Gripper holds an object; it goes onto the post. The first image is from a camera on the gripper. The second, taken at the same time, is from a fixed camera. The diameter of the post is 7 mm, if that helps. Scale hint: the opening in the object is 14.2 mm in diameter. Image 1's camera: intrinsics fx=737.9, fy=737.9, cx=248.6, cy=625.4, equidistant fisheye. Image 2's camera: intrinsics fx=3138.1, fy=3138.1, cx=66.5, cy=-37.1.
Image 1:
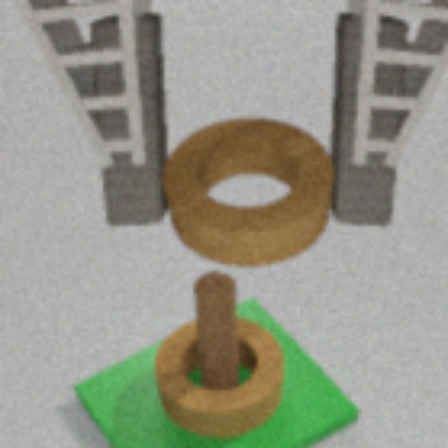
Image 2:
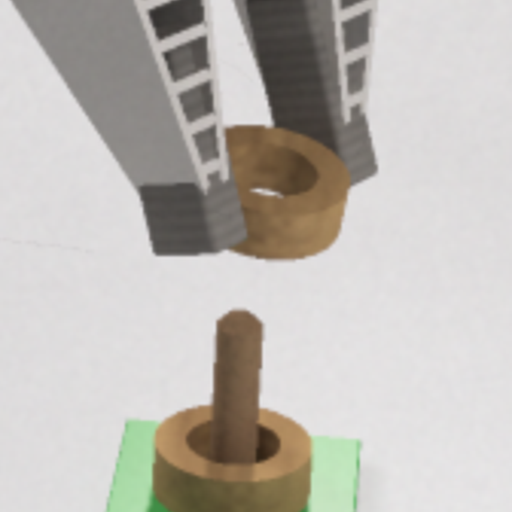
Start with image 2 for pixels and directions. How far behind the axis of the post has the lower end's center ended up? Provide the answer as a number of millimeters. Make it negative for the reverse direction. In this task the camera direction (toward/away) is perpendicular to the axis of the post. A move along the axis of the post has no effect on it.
5.4

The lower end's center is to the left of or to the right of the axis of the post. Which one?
Right

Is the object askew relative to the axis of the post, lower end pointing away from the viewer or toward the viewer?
Away

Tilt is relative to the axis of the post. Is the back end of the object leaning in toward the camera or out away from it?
toward

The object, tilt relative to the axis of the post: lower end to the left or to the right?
Left
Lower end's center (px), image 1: (250, 207)
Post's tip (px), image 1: (214, 278)
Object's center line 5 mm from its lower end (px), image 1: (249, 185)
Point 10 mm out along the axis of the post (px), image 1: (212, 232)
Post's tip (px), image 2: (240, 314)
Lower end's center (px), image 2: (260, 215)
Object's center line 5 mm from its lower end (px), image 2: (266, 186)
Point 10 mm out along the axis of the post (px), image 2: (243, 253)
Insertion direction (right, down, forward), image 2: [-0.03, 0.94, 0.35]
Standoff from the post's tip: 13.7 mm
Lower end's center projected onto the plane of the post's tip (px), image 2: (255, 299)
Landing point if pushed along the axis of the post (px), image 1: (250, 272)
